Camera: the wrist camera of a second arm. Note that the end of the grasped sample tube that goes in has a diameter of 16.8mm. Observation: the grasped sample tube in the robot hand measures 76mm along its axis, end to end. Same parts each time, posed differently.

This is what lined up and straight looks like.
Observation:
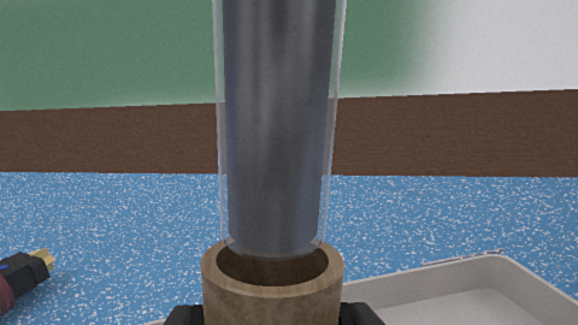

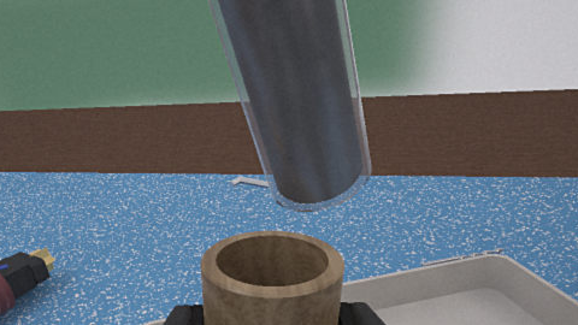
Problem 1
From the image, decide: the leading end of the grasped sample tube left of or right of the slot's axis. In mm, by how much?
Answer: right, 7.5 mm
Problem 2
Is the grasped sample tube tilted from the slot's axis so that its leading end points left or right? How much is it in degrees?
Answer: right, 16°
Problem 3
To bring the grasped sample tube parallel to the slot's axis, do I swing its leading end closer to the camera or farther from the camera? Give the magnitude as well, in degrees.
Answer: closer, 14°
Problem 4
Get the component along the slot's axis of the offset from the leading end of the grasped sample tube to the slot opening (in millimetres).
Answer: 10.1 mm

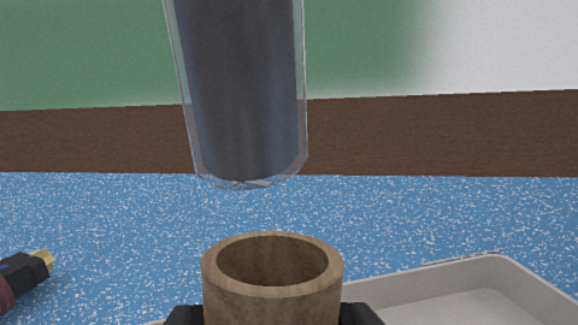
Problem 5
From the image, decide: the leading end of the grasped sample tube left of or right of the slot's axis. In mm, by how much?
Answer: left, 3.4 mm
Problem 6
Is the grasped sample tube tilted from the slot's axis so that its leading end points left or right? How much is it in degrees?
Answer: right, 6°
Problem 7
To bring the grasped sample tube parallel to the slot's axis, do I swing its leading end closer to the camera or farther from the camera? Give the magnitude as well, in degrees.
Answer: closer, 9°
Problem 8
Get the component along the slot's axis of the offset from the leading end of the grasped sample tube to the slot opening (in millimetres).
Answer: 15.6 mm

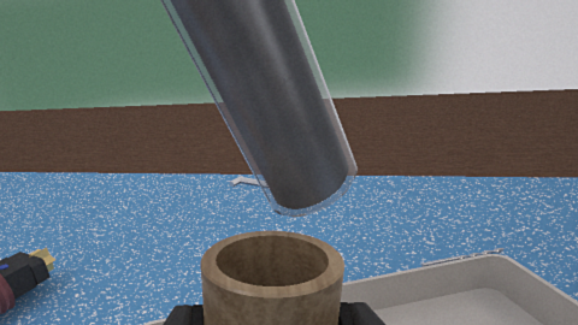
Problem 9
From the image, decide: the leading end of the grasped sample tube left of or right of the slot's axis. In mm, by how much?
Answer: right, 6.7 mm
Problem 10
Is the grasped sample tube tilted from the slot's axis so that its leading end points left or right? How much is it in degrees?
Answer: right, 25°
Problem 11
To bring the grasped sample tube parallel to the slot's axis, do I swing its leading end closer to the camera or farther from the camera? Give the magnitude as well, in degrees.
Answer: closer, 13°
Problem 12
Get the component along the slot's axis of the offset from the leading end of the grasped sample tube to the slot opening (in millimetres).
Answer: 6.7 mm

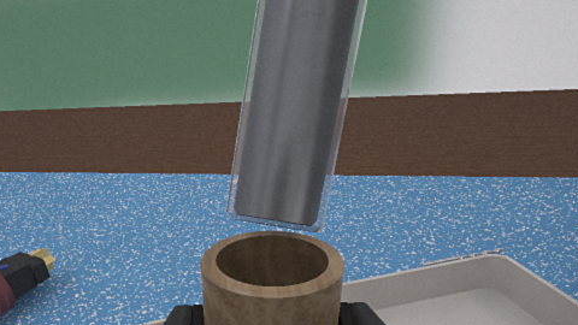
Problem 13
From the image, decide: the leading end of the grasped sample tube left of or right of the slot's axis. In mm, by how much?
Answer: 0.0 mm
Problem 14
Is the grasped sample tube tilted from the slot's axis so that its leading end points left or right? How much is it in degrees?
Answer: left, 8°
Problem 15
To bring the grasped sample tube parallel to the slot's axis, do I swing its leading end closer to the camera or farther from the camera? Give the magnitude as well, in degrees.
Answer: farther, 22°
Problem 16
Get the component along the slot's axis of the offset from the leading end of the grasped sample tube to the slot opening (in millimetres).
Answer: 3.9 mm
